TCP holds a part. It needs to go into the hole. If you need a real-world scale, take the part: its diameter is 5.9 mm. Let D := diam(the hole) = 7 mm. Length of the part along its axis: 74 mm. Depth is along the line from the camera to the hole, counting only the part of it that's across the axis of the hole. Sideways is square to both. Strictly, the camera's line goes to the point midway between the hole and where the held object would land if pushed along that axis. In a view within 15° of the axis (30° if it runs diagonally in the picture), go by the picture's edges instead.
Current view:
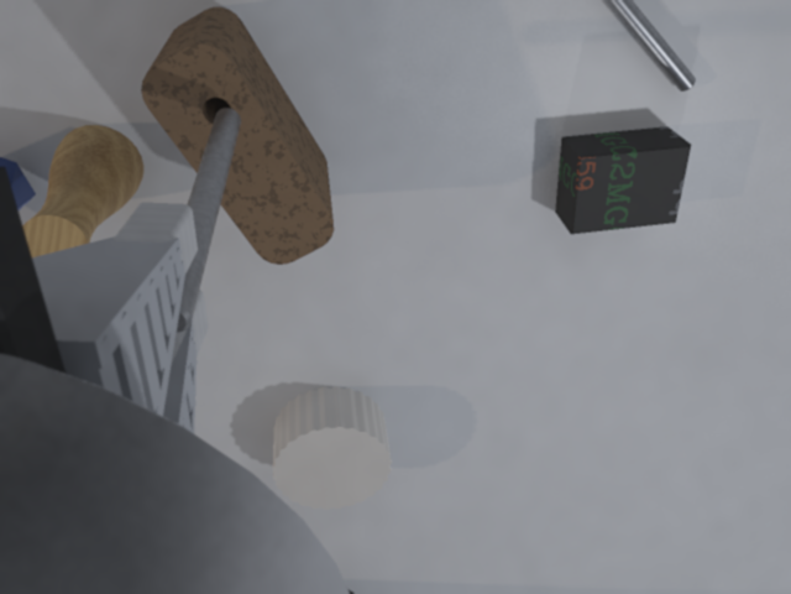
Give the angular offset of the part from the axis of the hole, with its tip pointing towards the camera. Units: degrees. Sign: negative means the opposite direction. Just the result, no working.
6
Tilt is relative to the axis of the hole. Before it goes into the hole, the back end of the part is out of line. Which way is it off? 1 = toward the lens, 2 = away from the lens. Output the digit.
2
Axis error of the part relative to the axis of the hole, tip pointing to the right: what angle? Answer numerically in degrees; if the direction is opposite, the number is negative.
1
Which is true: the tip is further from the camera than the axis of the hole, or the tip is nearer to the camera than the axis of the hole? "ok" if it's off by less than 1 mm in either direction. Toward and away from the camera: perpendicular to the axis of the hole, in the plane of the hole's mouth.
Nearer
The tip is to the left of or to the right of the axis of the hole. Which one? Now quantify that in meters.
0.0029 m right
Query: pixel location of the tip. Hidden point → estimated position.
(228, 118)
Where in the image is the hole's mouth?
(217, 111)
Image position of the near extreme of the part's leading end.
(230, 110)
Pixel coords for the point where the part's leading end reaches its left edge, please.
(218, 115)
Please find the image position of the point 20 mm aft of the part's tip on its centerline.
(217, 158)
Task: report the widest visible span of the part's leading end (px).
20
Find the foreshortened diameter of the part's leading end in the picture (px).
17
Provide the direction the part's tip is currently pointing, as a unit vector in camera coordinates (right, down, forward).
[-0.08, -0.62, 0.78]
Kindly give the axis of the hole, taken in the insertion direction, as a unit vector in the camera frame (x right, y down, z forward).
[-0.13, -0.55, 0.82]
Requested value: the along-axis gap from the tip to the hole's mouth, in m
0.0064
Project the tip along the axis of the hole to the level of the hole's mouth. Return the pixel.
(230, 110)
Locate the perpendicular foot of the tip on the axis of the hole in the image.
(214, 120)
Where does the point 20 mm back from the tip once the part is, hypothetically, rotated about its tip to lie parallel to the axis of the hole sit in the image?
(221, 150)
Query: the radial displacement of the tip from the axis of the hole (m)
0.0032
